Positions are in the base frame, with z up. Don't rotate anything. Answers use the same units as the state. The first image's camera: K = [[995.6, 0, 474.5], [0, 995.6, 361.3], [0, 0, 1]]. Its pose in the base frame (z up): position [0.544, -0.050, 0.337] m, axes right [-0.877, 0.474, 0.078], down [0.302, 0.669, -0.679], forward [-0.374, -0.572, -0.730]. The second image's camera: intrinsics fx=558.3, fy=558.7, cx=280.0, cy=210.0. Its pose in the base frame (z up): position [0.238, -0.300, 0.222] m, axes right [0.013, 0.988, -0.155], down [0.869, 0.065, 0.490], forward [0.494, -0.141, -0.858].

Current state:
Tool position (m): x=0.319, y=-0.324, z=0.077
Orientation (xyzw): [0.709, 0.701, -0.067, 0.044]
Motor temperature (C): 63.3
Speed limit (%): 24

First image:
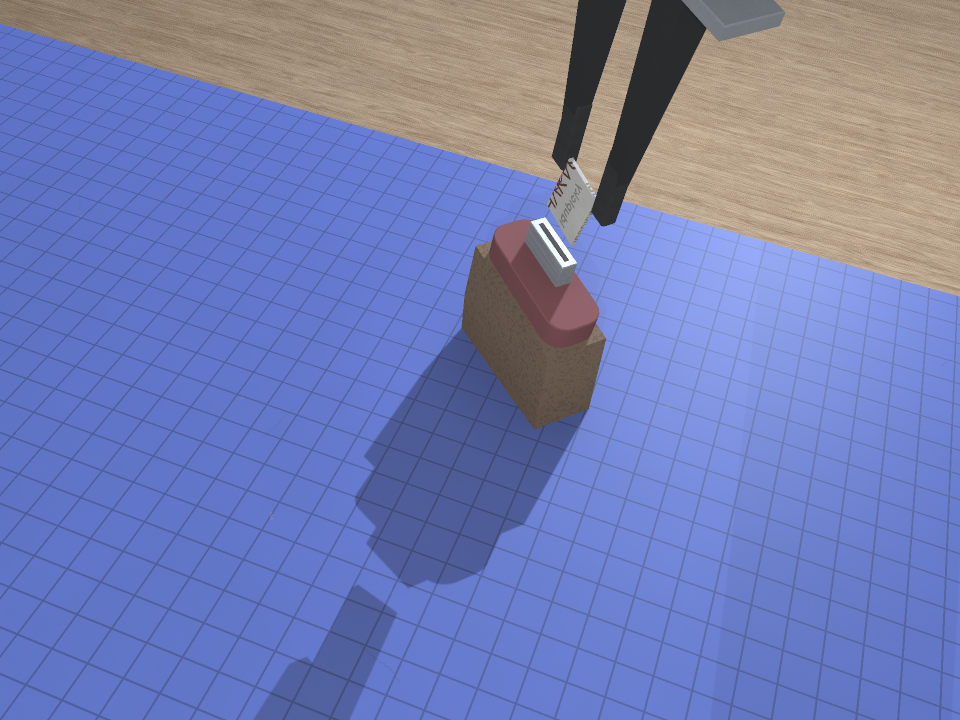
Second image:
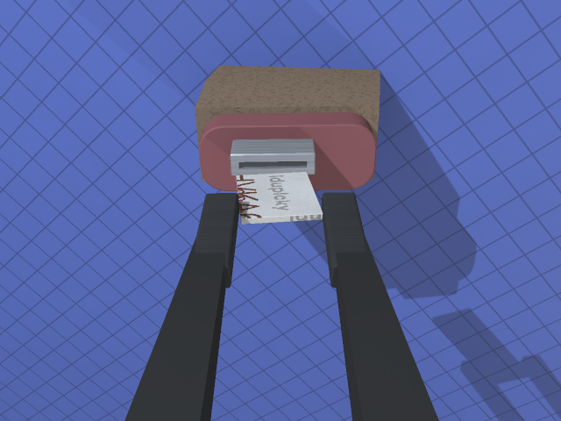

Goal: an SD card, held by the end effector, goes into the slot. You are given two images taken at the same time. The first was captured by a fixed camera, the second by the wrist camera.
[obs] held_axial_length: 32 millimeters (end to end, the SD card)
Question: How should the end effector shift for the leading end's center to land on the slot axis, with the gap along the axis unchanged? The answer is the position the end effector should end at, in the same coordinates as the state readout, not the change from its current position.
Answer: x=0.320, y=-0.324, z=0.077
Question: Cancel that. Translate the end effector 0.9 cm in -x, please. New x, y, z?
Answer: x=0.310, y=-0.324, z=0.077
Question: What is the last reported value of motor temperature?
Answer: 63.3 C
